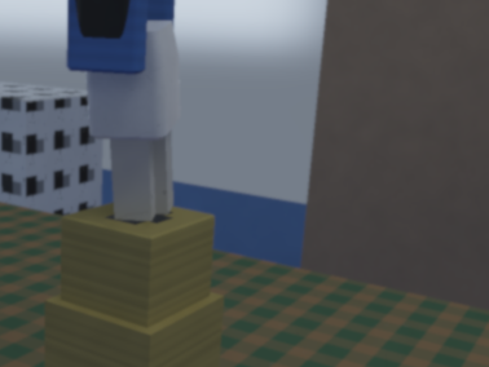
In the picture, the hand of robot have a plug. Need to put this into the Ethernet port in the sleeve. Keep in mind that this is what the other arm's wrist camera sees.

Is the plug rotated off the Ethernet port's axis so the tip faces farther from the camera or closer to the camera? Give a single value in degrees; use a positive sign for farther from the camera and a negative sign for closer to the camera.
7

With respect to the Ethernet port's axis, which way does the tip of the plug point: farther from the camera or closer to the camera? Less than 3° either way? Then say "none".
Farther

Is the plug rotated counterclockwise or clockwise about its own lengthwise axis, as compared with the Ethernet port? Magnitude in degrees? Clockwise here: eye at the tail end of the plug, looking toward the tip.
23° counterclockwise

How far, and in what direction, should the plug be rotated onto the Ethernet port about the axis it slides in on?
23 degrees clockwise

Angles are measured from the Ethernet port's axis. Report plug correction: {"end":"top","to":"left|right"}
{"end":"top","to":"right"}

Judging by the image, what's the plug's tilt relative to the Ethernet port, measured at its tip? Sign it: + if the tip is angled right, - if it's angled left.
5°

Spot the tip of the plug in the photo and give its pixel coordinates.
(140, 209)

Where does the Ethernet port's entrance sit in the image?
(139, 214)

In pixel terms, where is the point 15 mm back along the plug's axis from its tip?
(136, 128)

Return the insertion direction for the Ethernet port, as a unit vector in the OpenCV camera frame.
[-0.04, 0.96, 0.26]

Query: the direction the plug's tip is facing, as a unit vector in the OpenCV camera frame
[0.04, 0.93, 0.38]

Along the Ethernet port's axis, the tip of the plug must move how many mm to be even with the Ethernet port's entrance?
1.1 mm

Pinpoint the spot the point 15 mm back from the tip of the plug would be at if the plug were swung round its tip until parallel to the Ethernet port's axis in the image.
(144, 126)

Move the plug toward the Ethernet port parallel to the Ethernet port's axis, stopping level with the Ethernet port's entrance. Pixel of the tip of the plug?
(140, 214)
